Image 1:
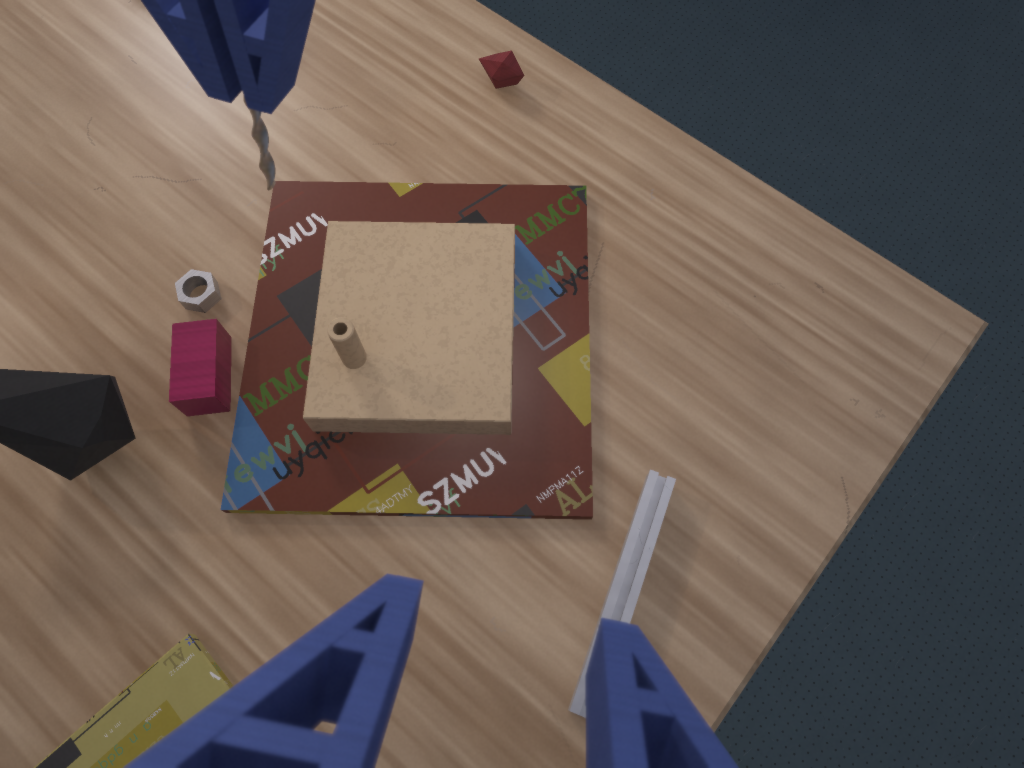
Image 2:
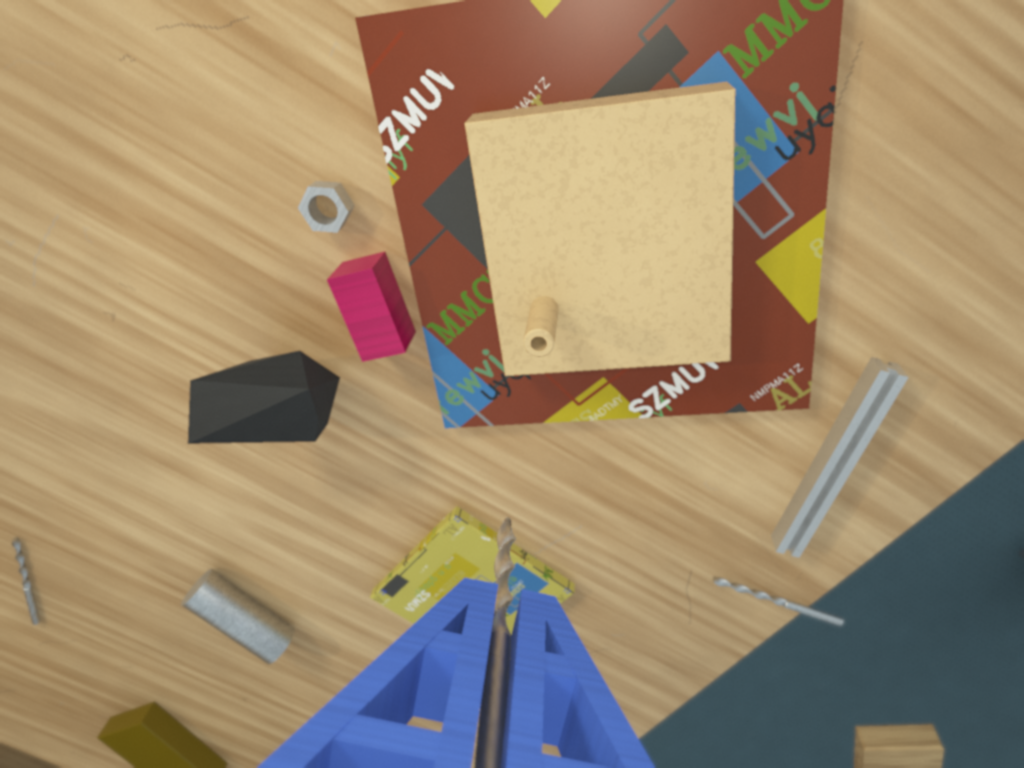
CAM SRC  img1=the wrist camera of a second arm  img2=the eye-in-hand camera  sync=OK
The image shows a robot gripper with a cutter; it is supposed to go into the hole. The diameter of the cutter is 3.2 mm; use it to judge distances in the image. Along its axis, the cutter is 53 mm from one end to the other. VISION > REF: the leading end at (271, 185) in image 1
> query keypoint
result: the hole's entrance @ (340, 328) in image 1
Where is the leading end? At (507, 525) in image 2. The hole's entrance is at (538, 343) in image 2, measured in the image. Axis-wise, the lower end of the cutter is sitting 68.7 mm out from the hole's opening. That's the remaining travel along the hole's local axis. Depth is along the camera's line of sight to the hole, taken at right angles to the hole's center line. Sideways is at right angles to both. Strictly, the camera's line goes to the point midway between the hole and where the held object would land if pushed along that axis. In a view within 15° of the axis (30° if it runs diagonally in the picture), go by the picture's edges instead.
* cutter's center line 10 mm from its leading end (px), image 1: (262, 147)
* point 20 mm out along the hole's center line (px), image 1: (324, 296)
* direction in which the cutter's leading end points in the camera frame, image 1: [-0.10, 0.53, 0.84]
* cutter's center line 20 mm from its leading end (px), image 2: (502, 597)
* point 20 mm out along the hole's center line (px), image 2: (531, 383)
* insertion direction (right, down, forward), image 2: [0.11, -0.50, 0.86]
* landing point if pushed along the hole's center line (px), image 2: (538, 342)
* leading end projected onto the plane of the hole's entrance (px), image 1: (340, 327)

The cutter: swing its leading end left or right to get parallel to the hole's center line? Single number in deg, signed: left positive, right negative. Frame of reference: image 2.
-2.8

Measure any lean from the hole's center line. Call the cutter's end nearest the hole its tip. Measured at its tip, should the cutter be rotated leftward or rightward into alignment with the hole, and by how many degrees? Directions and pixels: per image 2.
Rightward, 2.8°

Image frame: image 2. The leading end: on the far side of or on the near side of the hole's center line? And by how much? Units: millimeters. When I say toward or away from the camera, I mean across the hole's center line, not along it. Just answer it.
near side, 0.4 mm

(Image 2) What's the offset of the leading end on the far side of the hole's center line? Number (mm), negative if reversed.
-0.4

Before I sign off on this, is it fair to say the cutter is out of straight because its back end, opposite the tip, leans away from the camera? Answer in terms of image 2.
No

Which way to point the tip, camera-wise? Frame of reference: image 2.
Toward the camera.

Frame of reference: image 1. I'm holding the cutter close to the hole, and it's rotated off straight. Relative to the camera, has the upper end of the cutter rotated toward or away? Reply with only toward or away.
away

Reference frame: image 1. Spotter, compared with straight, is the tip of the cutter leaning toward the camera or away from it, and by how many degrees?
Toward the camera, 6.5°

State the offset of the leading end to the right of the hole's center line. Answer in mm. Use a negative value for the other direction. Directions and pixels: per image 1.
+0.2

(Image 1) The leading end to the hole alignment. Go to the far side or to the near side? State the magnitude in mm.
near side, 0.3 mm

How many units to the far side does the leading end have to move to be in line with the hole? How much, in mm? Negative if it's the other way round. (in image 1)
-0.3
